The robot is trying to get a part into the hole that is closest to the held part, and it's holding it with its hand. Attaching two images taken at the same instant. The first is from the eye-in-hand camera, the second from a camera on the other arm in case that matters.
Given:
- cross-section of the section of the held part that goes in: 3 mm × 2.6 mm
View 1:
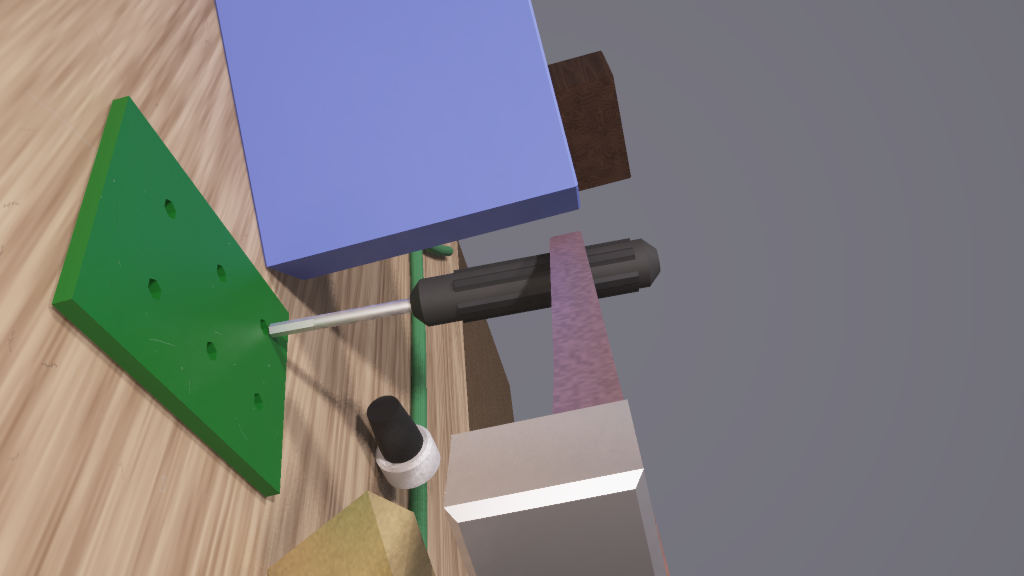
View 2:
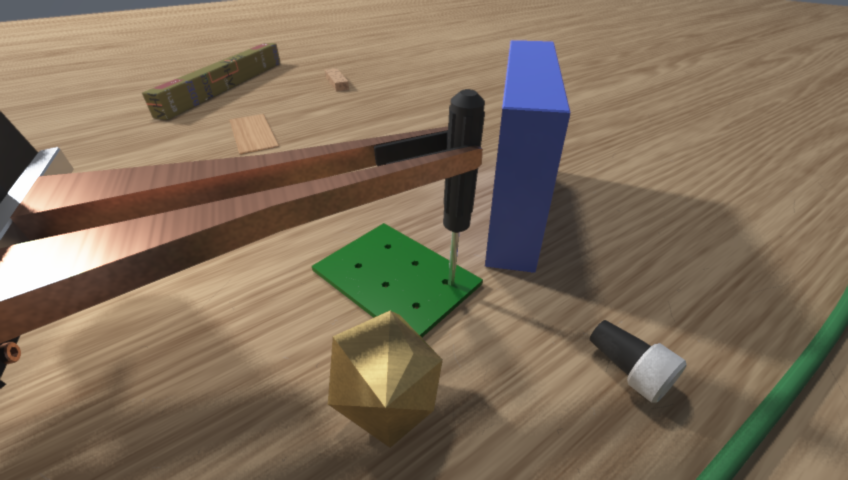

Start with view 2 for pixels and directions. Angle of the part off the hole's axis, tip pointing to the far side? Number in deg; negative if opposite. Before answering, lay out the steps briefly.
Tip at (451, 283)
50 mm back along its center line: (459, 187)
If it were straight, that would be at (455, 182)
The difference has a component of 4.7 px to the near side
At about 1.45 px/mm, that's 4.7 / 1.45 = 3.2 mm
Its back end leans asin(3.2 / 50) = 4° that way, so its tip points to the far side
Answer: 4

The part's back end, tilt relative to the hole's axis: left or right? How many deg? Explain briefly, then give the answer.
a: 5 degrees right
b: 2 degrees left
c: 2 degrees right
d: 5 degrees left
Tip at (451, 283)
50 mm back along its center line: (459, 187)
If it were straight, that would be at (455, 182)
The difference has a component of 4.4 px right
At about 2.85 px/mm, that's 4.4 / 2.85 = 1.5 mm
Its back end leans asin(1.5 / 50) = 2° that way, so its tip points left
Answer: c

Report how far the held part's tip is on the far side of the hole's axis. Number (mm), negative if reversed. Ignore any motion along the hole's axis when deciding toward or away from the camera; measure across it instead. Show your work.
View 2: tip at (451, 283), hole at (445, 281)
View 1: tip at (270, 330), hole at (264, 327)
Let g be the gap along the axis, d the offset away from view 2's camera, and s the offset to the right in view 2
s ≈ 2.4 mm
In view 2 it looks -0.5 mm out along the axis: 0.72 g + 0.7 d - 0.01 s = -0.5
In view 1 it looks 1.1 mm across the axis (down is positive): -1.0 d + 0.06 s = 1.1
Solving: g = 0.3 mm, d = -1.0 mm
Answer: -1.0
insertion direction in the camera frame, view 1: [-0.97, 0.24, 0.08]
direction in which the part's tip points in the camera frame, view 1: [-0.98, 0.18, 0.05]
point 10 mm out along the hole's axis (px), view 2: (446, 264)
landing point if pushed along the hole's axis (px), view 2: (451, 283)
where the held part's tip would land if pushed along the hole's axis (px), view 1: (269, 331)

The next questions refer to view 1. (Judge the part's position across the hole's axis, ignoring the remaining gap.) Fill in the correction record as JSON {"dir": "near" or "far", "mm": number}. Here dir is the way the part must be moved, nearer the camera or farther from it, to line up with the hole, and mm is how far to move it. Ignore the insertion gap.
{"dir": "near", "mm": 2.3}

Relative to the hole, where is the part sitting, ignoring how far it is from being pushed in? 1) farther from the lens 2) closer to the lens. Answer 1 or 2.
1
